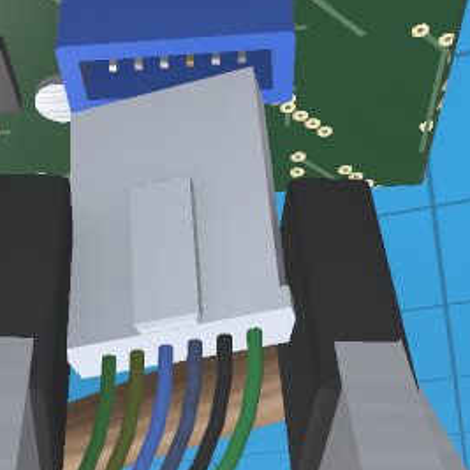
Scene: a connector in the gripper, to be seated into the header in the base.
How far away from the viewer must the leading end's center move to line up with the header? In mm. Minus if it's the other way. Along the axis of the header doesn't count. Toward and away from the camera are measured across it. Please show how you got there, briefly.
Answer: Leading end at (166, 105), header at (176, 75)
Gap along the axis ≈ 1.8 mm
Pushed straight in, it lands at (166, 92)
Its miss has a component of 16.5 px away from the viewer
Scale that way ≈ 7.46 px/mm
Offset = 16.5 / 7.46 = 2.2 mm
Answer: -2.2

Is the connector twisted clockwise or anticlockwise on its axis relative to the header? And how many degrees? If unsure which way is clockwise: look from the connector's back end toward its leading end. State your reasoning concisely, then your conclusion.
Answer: Across its leading end, its midline runs from (80, 127) to (257, 82)
Matched to the header, that would run from (75, 115) to (259, 96)
So it's rolled about 12° anticlockwise
Answer: 12° anticlockwise

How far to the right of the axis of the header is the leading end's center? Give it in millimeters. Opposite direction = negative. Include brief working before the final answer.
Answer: Leading end at (166, 105), header at (176, 75)
Gap along the axis ≈ 1.8 mm
Pushed straight in, it lands at (166, 92)
Its miss has a component of 9.7 px to the left
Scale that way ≈ 10.33 px/mm
Offset = 9.7 / 10.33 = 0.9 mm
Answer: -0.9

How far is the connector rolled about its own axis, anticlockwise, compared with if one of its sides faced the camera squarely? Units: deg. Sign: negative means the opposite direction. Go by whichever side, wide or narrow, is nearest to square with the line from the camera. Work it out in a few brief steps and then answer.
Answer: Across its leading end, its midline runs from (80, 127) to (257, 82)
Square to the camera, that would run from (74, 112) to (259, 99)
So it's rolled about 15° anticlockwise
Answer: 15

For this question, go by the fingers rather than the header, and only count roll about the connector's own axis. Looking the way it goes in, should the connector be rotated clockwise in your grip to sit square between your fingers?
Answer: Yes

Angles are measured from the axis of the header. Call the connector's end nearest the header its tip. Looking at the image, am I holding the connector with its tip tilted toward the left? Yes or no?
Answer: Yes
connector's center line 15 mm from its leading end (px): (173, 231)
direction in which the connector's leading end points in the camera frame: [-0.03, -0.87, 0.50]
